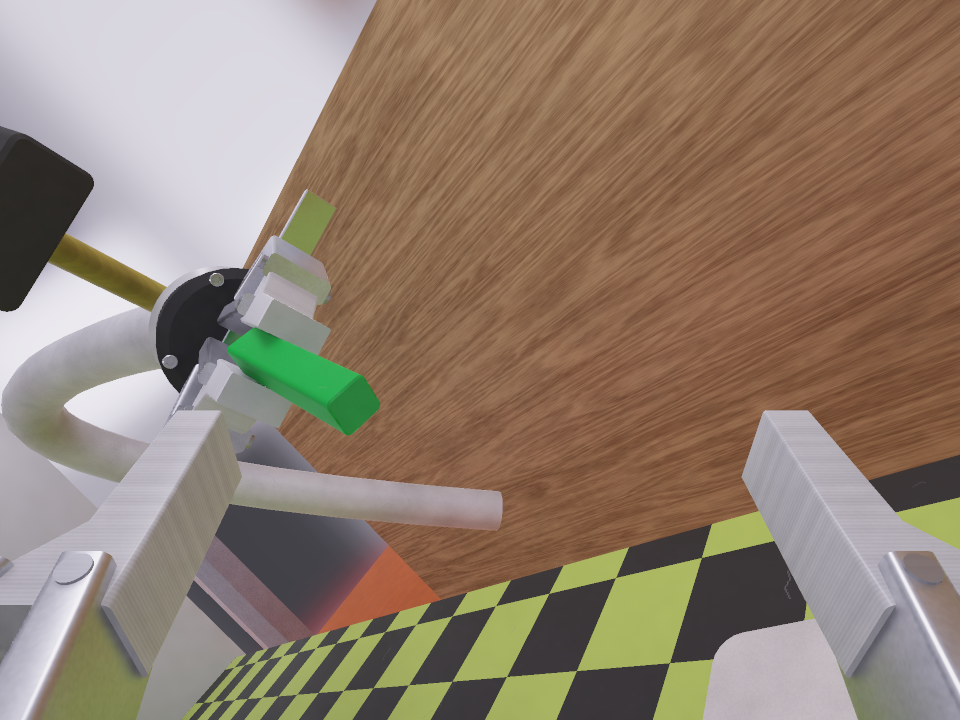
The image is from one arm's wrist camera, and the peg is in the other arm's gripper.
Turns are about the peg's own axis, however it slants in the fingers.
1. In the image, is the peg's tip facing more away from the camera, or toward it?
toward
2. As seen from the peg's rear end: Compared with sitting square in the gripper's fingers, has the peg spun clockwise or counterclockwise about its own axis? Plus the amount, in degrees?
25° counterclockwise
